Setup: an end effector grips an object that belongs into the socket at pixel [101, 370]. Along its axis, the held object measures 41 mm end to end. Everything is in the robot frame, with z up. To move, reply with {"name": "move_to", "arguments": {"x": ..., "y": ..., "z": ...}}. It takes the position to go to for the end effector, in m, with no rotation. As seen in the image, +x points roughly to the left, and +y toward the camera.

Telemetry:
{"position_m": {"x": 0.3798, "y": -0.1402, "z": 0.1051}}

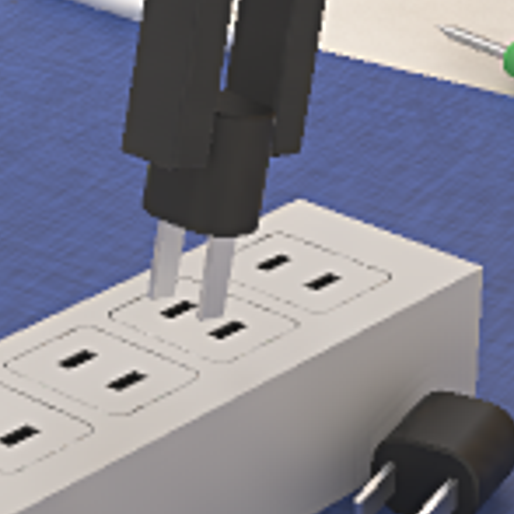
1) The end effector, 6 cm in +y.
{"name": "move_to", "arguments": {"x": 0.3798, "y": -0.0802, "z": 0.1051}}
